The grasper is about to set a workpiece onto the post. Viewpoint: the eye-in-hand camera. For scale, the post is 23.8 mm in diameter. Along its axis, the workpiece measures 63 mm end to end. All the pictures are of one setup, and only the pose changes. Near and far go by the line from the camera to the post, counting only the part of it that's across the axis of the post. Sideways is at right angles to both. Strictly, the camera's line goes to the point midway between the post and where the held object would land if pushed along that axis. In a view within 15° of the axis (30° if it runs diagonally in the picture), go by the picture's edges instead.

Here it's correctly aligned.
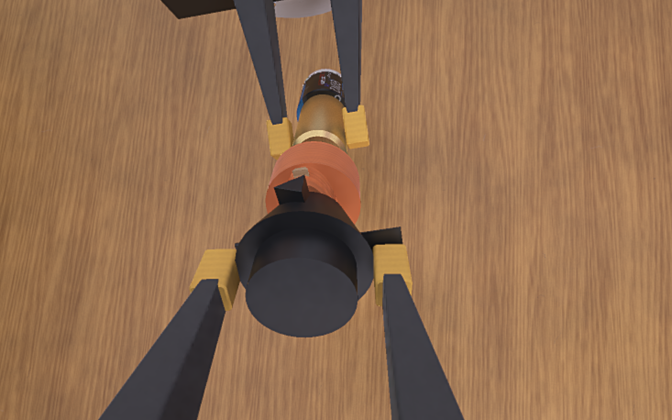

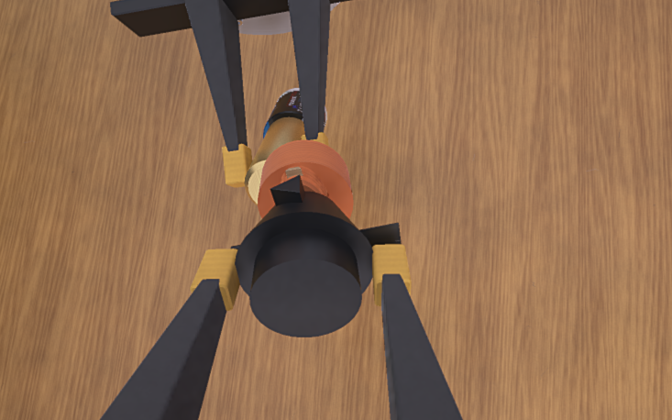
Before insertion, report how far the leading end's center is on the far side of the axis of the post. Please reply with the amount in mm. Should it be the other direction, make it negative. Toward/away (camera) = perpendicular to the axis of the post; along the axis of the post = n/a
-9.7

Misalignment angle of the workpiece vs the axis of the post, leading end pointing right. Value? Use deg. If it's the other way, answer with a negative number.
-6.9

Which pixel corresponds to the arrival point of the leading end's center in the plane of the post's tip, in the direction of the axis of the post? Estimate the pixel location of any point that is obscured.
(306, 177)

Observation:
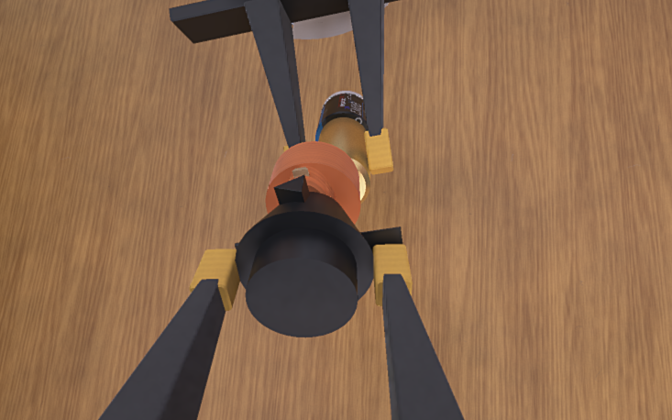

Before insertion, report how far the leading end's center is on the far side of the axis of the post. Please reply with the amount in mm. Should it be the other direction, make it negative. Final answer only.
-1.1

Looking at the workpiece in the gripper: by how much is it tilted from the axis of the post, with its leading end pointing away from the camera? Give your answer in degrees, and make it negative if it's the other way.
-2.1

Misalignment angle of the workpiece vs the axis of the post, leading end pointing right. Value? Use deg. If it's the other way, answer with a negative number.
-2.1

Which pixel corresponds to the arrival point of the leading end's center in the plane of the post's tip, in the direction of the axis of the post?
(316, 180)

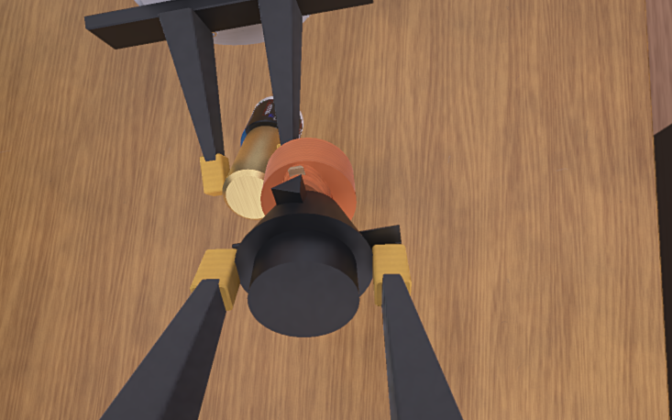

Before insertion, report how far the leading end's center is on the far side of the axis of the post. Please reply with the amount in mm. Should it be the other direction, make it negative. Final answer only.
-19.3

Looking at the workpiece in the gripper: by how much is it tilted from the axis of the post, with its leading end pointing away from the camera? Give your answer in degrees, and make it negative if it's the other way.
-1.2

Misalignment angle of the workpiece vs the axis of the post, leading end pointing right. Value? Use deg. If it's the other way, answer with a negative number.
-3.0

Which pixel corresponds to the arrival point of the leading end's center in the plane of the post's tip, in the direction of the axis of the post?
(311, 170)

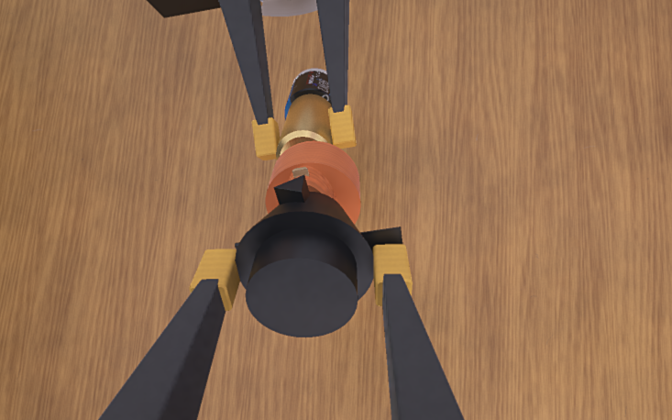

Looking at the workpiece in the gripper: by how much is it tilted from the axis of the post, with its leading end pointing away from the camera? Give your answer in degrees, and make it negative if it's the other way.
0.0

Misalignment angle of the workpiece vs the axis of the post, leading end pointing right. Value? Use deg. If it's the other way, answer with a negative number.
0.0

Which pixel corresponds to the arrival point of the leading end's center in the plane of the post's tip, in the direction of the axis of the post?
(318, 160)

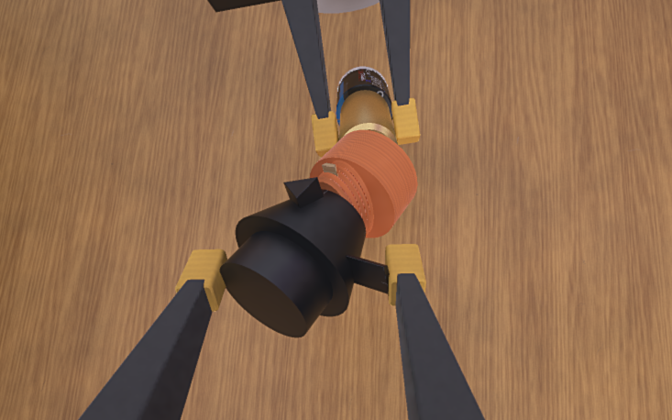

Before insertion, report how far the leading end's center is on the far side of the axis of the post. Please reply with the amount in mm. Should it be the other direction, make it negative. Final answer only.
-1.1

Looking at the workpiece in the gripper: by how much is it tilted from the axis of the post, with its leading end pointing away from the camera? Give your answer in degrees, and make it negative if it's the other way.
-9.7

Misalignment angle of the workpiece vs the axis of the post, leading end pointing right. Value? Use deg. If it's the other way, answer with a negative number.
32.9

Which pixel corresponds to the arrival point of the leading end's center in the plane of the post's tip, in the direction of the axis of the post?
(373, 151)

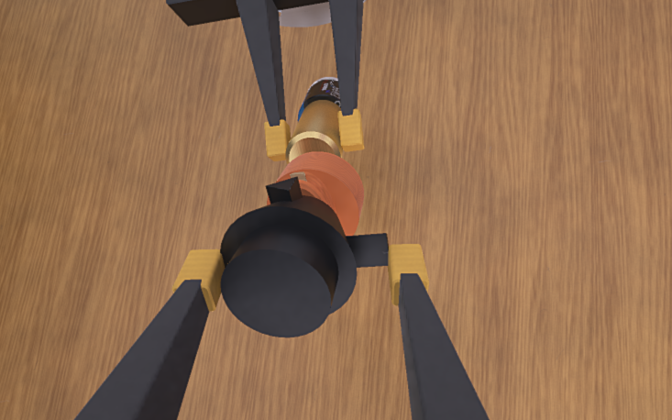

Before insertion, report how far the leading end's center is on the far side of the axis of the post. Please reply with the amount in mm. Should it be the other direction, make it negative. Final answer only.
1.5

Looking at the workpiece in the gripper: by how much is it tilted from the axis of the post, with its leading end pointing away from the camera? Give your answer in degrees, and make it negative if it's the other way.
1.6

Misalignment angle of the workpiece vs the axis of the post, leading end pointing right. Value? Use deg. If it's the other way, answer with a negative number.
5.2

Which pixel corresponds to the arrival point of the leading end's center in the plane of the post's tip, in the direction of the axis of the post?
(327, 167)

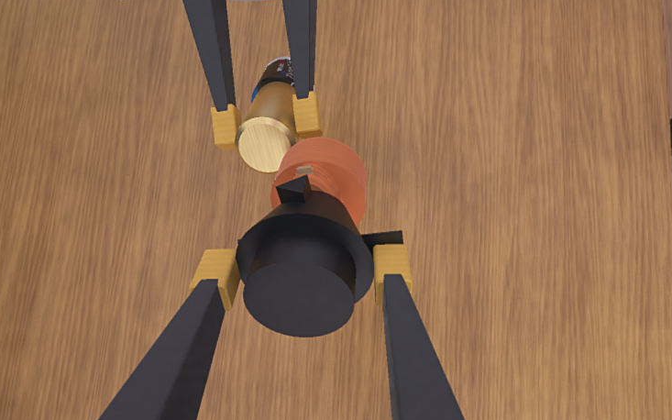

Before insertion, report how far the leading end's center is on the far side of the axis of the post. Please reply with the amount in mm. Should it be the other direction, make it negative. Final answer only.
0.2

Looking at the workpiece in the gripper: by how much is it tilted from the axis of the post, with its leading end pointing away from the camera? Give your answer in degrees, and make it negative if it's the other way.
-3.2

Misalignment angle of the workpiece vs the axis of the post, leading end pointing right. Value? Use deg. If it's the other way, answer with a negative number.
2.5

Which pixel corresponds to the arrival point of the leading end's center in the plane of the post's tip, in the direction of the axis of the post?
(324, 164)
